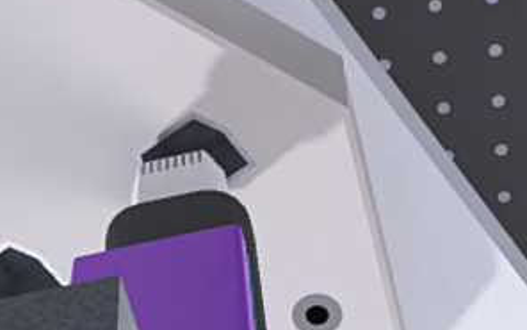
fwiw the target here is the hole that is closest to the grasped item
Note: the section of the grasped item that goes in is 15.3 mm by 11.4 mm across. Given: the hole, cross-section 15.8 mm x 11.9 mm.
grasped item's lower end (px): (179, 186)
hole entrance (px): (188, 163)
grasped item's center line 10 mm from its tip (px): (180, 218)
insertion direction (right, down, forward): [0.07, -0.46, 0.89]
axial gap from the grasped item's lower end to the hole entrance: 0.0036 m
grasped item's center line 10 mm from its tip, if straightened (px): (175, 215)
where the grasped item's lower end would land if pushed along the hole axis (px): (181, 176)
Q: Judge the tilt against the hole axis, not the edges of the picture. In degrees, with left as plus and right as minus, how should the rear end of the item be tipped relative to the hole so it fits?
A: +5.2°
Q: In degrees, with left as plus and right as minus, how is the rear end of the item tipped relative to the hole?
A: -5.2°
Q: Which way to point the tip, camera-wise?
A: Away from the camera.
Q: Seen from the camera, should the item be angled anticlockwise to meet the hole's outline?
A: Yes
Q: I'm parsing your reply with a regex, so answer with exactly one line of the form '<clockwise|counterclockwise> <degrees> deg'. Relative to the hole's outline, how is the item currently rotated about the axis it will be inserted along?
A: clockwise 25.0 deg
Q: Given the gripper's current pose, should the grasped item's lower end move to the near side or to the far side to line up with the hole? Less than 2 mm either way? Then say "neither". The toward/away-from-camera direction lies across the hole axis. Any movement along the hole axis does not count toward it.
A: near side
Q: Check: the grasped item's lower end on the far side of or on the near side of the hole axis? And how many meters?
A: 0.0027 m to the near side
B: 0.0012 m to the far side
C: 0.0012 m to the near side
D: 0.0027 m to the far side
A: D
